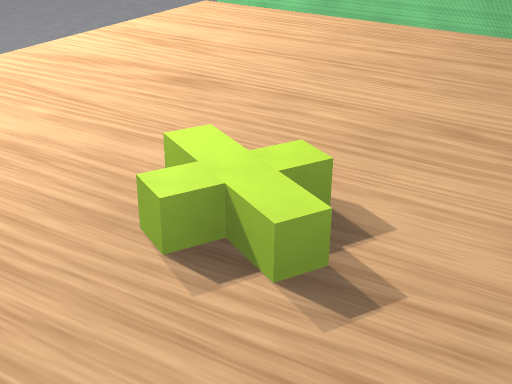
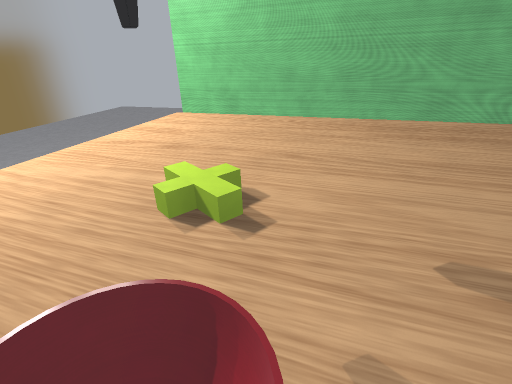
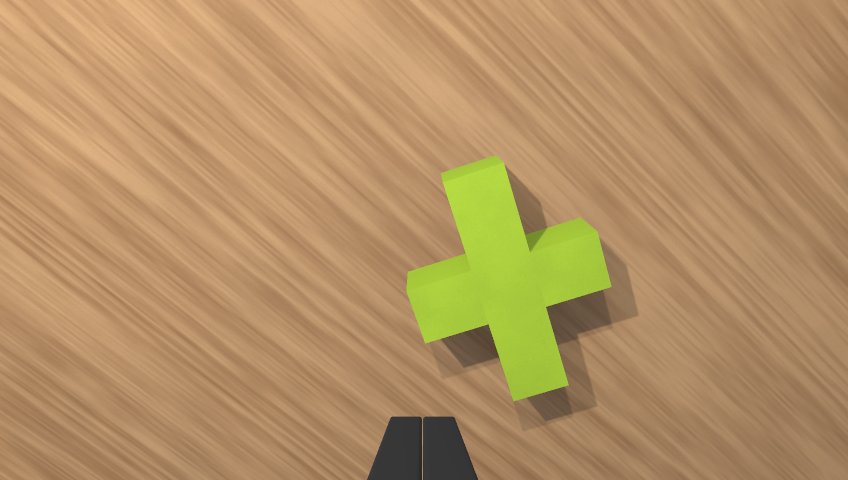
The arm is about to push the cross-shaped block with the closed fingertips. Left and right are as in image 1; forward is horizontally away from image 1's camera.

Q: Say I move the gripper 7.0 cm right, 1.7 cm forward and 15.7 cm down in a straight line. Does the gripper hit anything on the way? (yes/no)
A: yes
